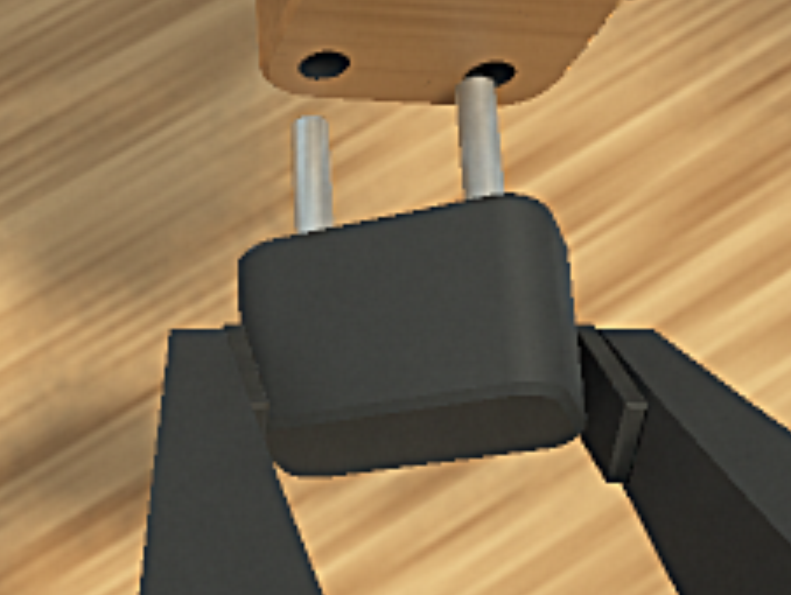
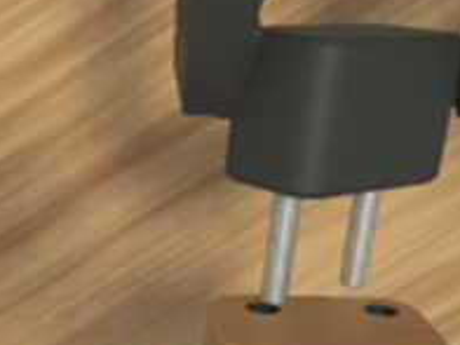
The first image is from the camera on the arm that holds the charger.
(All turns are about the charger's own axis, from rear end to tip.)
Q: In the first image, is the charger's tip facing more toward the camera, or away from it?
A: Away
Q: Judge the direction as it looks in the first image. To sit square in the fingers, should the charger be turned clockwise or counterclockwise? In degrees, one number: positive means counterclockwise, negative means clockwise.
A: -28.9
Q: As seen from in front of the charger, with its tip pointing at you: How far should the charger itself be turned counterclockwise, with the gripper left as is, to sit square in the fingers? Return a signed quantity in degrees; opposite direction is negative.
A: +28.9
